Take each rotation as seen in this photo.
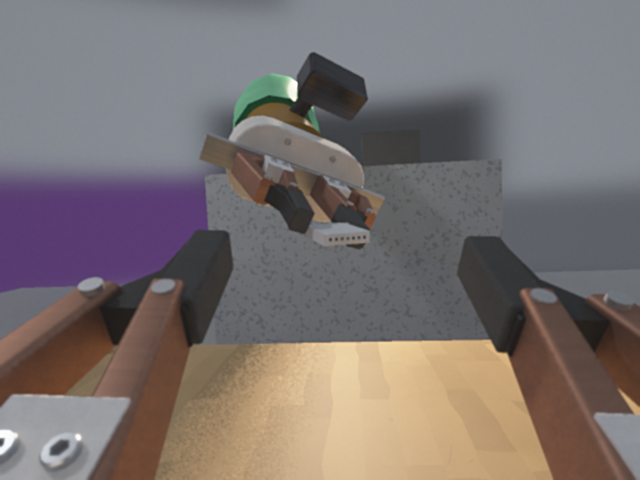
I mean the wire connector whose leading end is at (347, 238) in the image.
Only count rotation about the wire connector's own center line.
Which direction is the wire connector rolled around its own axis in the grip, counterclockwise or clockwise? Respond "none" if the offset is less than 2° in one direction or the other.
counterclockwise

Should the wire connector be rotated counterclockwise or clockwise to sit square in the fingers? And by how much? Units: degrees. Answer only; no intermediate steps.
18° clockwise
